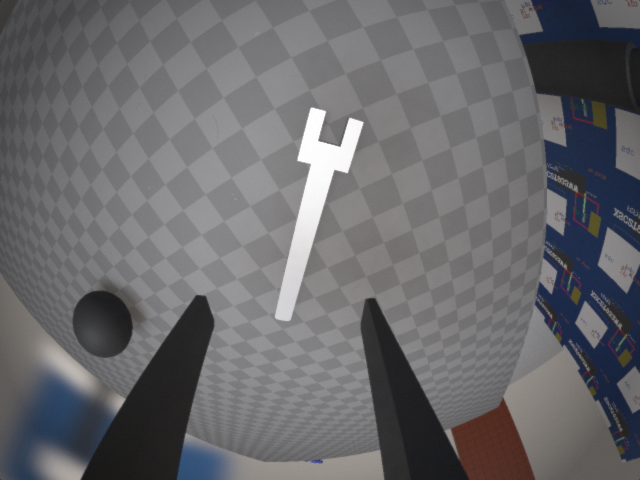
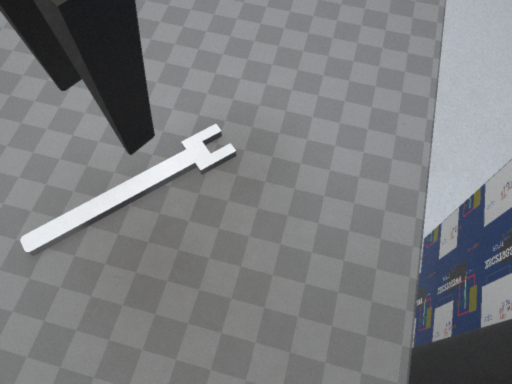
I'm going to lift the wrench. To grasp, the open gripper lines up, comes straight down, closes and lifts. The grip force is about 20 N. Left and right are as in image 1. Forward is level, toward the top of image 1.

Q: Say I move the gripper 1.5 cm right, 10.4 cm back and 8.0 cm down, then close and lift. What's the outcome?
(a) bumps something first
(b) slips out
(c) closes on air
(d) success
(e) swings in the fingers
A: c

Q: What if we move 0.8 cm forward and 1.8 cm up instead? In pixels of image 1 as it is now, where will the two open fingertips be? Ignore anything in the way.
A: (189, 328) and (374, 333)

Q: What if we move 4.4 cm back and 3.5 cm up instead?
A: (222, 425) and (361, 429)

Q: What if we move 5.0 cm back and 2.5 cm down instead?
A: (245, 336) and (346, 338)

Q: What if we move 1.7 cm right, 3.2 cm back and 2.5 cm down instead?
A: (268, 318) and (379, 317)

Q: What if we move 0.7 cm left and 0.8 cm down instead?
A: (202, 295) and (344, 299)

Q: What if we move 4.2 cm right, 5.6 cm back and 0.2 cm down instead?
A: (314, 375) and (418, 366)
